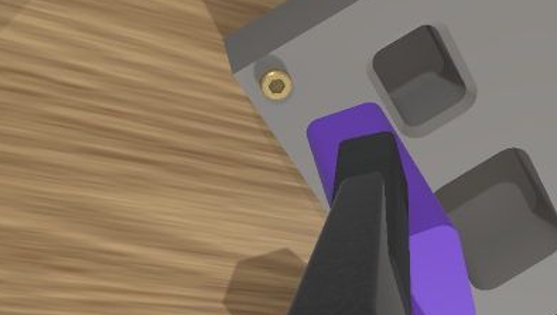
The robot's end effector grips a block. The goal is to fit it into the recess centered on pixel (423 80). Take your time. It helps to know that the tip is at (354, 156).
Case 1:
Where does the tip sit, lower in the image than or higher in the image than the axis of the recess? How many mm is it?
Lower, 4.6 mm
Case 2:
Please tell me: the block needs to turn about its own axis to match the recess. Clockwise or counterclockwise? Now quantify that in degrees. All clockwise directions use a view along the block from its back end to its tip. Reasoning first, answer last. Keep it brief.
Across its tip, its midline runs from (316, 168) to (390, 143)
Matched to the recess, that would run from (320, 176) to (387, 136)
So it's rolled about 14° clockwise
Answer: Counterclockwise, 14 degrees
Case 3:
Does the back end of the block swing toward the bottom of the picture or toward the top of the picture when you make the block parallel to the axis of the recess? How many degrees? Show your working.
Tip at (354, 156)
30 mm back along its center line: (404, 259)
If it were straight, that would be at (406, 261)
The difference has a component of 2.5 px toward the top of the picture
At about 5.89 px/mm, that's 2.5 / 5.89 = 0.4 mm
Its back end leans asin(0.4 / 30) = 1° that way, so its tip points toward the bottom of the picture
Answer: Down, 1 degree
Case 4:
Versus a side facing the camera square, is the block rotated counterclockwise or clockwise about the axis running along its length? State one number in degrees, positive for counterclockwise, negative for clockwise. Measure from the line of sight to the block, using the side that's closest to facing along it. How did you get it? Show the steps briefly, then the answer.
Across its tip, its midline runs from (316, 168) to (390, 143)
Square to the camera, that would run from (318, 173) to (389, 138)
So it's rolled about 8° clockwise
Answer: -8
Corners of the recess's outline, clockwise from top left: (369, 61), (434, 22), (473, 99), (412, 135)
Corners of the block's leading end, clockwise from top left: (302, 123), (379, 98), (401, 186), (330, 211)
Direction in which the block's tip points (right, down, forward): [-0.27, -0.41, 0.87]
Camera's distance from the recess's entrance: 15.6 cm
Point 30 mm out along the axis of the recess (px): (482, 157)
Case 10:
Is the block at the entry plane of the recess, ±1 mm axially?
No
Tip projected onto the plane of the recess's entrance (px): (333, 113)
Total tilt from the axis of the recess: 1 degree
